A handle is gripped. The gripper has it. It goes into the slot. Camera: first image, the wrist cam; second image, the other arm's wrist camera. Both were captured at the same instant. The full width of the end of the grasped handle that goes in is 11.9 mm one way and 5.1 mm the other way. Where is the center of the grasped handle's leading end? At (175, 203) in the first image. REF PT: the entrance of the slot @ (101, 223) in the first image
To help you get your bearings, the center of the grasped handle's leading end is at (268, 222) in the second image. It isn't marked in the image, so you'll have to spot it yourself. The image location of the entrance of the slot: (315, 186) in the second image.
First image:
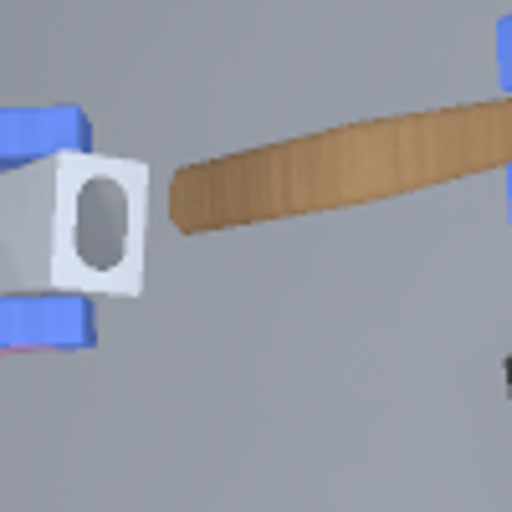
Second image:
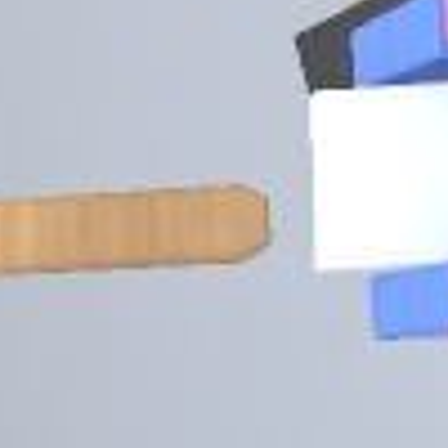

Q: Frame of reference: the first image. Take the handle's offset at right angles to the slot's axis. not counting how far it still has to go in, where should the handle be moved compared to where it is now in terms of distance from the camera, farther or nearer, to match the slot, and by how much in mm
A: nearer, 11.7 mm
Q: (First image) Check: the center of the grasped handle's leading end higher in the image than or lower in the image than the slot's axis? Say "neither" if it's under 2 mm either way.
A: neither
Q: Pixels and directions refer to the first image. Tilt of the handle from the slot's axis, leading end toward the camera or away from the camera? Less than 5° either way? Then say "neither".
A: neither
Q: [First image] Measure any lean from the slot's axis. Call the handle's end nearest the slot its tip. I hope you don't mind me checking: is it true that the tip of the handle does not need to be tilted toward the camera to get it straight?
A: Yes
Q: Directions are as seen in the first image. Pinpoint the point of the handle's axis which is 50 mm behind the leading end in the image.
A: (333, 169)
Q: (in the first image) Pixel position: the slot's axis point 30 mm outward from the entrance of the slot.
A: (173, 205)
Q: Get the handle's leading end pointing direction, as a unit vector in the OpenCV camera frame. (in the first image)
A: [-0.52, -0.04, 0.85]
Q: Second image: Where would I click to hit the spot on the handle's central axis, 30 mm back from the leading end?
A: (77, 233)
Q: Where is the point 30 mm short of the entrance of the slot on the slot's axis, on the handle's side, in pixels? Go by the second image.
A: (108, 199)
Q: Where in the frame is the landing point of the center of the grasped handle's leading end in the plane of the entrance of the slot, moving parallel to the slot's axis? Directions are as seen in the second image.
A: (318, 219)
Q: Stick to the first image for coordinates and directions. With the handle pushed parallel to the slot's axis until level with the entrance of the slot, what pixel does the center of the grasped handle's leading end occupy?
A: (158, 207)
